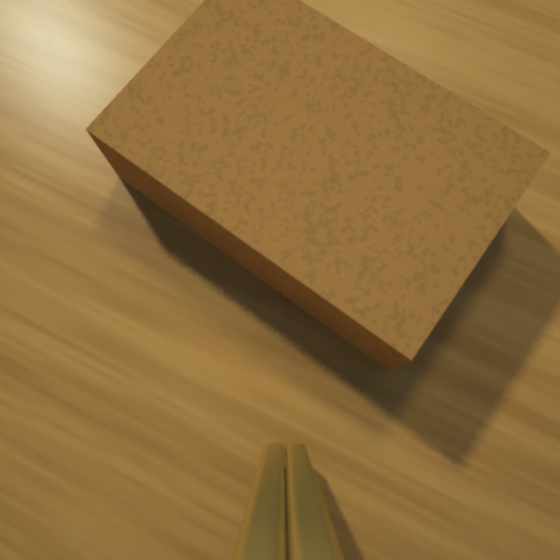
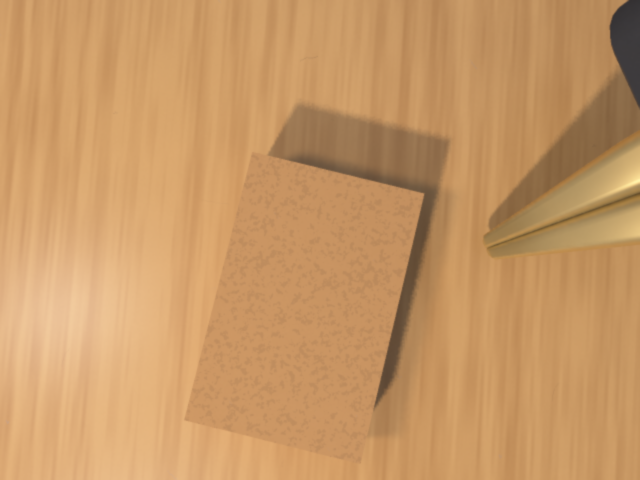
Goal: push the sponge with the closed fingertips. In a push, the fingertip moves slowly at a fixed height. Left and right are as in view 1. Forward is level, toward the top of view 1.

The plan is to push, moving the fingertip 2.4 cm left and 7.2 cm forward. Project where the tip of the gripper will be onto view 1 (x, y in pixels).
(198, 177)

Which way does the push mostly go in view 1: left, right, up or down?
up

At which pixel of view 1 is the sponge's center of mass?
(313, 166)

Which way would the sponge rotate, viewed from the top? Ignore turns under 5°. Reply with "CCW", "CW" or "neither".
CW
